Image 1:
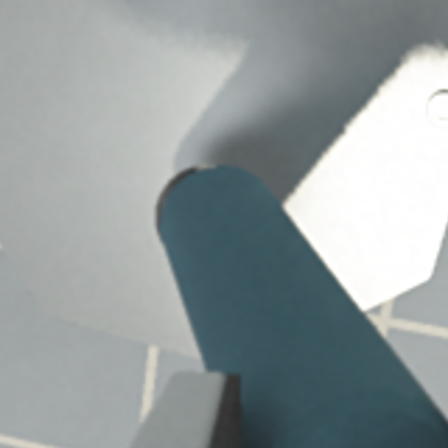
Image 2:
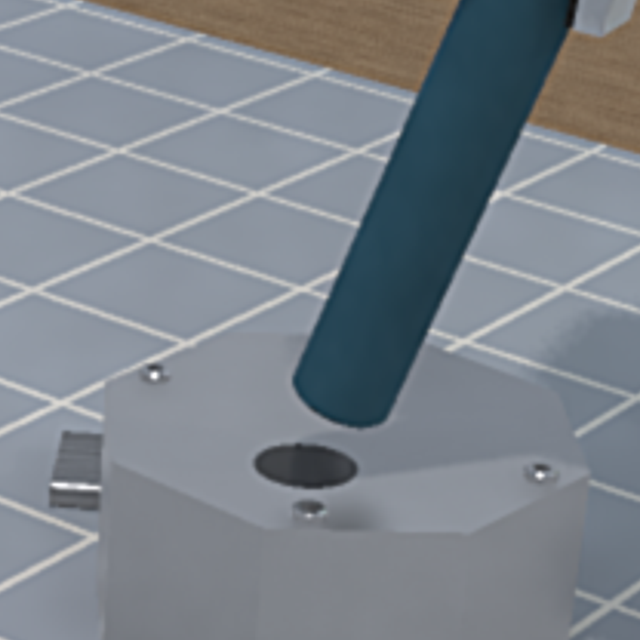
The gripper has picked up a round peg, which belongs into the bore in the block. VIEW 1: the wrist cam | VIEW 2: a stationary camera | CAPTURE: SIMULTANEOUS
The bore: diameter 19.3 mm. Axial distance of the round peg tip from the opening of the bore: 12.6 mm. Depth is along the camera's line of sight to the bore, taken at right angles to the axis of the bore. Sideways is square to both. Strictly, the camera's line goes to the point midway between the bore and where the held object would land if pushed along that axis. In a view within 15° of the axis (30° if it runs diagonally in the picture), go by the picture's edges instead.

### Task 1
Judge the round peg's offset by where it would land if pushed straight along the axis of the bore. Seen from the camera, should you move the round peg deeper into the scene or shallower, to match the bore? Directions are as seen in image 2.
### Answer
Shallower
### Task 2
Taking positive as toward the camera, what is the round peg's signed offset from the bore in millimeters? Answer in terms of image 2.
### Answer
-2 mm
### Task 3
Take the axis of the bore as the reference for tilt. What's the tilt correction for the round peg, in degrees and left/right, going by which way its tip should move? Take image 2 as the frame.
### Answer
17° right
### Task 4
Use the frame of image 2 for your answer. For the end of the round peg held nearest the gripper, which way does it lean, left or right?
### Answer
right
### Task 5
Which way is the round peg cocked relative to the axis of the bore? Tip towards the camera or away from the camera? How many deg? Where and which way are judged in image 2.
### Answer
Away, 5 degrees
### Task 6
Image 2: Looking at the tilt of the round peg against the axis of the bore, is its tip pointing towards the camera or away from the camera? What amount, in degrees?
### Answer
Away, 5 degrees
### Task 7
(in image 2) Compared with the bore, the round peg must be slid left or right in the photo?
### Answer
Left
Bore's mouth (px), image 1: (210, 220)
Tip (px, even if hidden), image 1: (219, 223)
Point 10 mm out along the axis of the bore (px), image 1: (199, 239)
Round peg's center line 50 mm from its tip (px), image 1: (278, 332)
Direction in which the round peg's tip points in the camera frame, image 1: [-0.27, -0.25, 0.93]
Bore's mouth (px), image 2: (305, 465)
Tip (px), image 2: (338, 401)
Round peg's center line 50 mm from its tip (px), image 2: (444, 168)
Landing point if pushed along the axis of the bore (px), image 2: (332, 464)
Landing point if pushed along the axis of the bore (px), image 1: (232, 200)
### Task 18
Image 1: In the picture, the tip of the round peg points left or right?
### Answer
left
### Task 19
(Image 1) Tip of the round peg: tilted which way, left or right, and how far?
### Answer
14° to the left
